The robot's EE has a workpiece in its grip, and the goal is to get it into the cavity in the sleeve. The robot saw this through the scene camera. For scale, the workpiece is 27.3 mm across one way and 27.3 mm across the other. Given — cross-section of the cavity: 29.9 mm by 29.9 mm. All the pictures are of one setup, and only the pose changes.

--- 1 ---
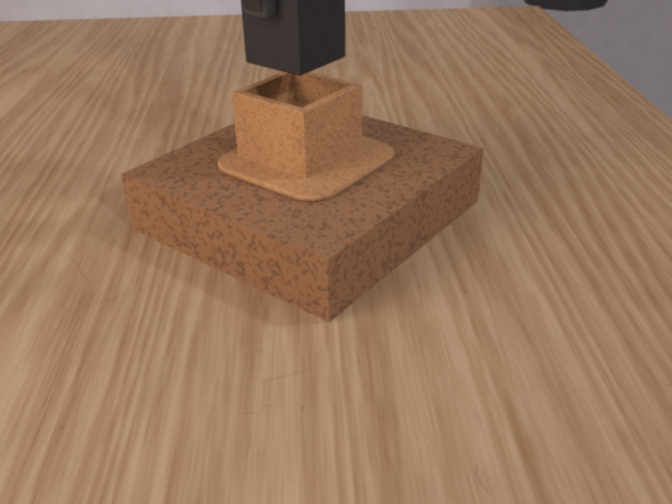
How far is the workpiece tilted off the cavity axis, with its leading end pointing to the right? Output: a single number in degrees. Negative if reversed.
0

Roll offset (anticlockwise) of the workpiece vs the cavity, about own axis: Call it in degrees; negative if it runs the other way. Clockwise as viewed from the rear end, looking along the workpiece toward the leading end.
0

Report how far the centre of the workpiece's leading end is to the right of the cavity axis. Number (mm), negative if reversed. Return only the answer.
0.0
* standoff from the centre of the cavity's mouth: 11.1 mm

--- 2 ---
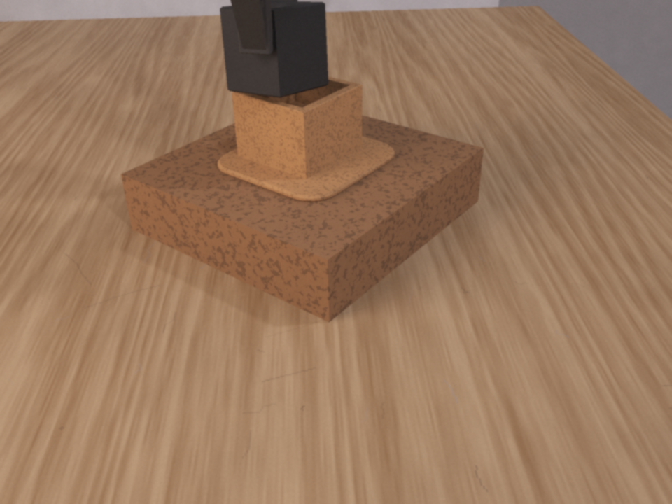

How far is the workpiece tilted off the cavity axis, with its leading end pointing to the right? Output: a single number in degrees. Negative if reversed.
1

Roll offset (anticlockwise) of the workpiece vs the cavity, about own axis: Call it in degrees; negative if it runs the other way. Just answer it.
-1

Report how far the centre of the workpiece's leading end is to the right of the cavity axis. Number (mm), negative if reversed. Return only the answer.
-7.4

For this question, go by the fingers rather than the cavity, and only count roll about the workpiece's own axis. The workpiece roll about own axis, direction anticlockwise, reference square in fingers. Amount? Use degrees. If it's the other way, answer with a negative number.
-28
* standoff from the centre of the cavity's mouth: 3.1 mm

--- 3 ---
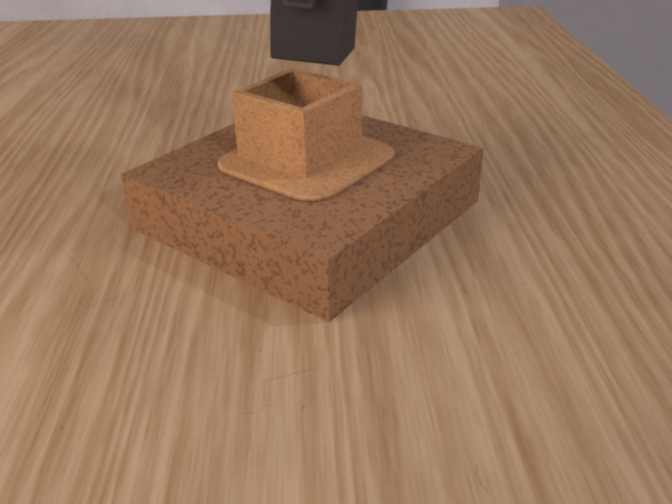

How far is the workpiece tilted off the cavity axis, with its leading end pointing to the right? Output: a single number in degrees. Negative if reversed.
-4

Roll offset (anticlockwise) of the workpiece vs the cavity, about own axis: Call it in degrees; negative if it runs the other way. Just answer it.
25

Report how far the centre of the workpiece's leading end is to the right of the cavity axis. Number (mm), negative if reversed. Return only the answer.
6.9
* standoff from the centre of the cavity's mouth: 12.0 mm

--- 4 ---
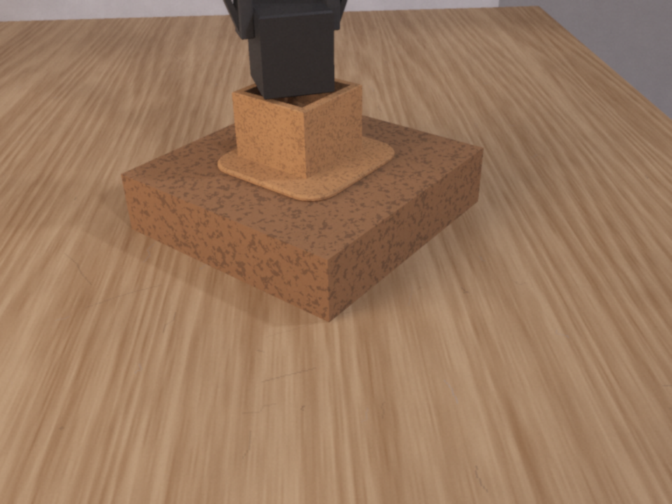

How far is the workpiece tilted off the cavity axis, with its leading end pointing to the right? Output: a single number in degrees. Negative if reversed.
0

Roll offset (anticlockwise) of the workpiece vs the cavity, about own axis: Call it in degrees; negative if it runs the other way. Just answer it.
-36

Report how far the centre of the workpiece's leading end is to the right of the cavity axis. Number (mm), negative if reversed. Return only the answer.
-2.3

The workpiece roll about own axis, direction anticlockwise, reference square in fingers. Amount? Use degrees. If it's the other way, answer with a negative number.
-1
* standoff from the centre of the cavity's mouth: 2.0 mm

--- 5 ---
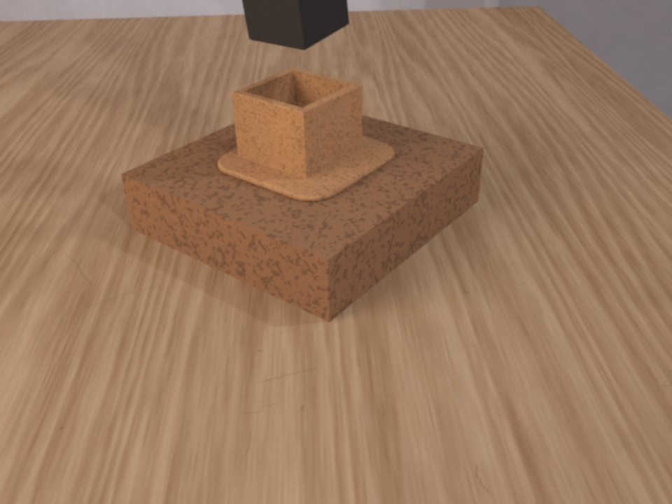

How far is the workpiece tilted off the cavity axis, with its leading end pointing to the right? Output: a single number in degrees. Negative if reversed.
5

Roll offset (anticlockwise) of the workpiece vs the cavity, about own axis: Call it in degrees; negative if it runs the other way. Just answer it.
1

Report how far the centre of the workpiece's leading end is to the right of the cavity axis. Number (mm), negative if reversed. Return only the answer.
1.8
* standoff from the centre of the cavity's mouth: 21.3 mm

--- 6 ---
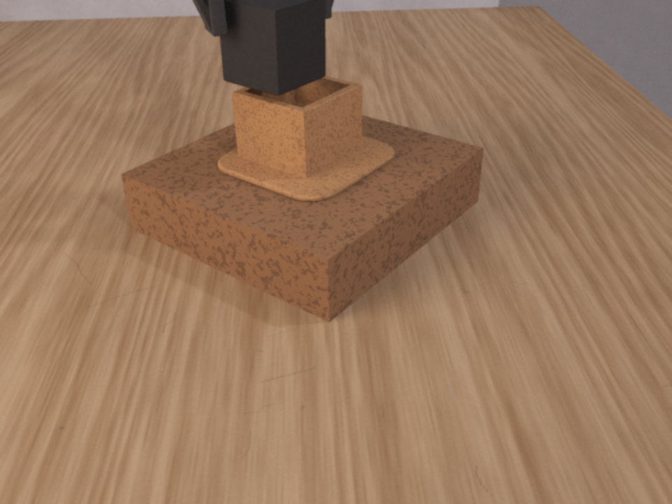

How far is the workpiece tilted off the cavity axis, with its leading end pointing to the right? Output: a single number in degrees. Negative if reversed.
-1

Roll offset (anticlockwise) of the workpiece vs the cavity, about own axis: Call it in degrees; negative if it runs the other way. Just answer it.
0

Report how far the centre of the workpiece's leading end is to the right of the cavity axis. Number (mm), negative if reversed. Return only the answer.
-8.4

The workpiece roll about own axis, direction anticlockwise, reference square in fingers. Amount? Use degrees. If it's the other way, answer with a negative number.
28
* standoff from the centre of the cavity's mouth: 7.1 mm

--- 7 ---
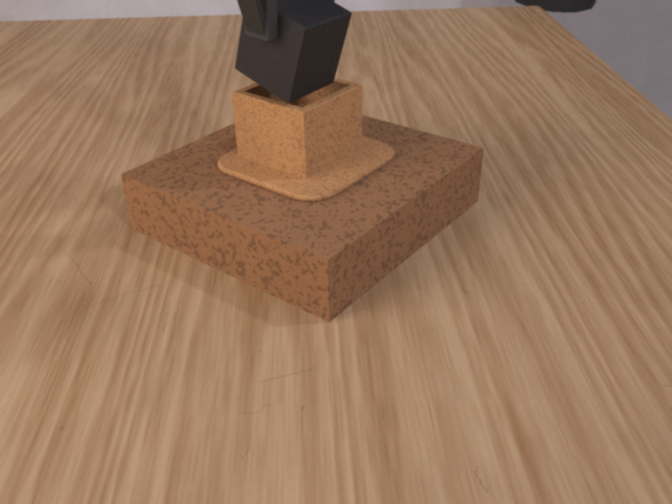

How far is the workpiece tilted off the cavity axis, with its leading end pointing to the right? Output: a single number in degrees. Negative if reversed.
-14

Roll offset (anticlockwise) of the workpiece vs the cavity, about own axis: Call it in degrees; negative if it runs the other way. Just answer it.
1

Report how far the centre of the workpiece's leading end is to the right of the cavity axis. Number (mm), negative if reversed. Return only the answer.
-4.8

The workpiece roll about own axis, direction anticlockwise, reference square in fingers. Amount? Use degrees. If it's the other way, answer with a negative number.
0
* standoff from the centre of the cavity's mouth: 6.1 mm

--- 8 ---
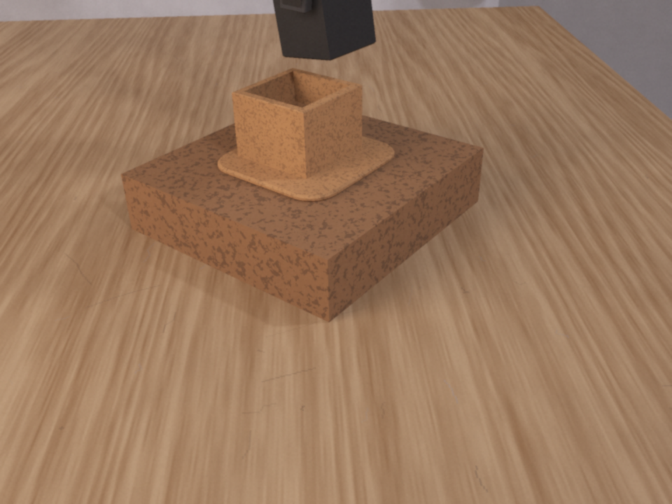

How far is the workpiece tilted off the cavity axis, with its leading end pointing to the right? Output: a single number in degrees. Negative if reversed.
7

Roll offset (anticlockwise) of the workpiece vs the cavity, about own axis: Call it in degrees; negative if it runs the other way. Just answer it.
-5

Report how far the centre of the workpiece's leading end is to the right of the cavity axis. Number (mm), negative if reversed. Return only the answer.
13.3
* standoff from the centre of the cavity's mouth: 9.6 mm
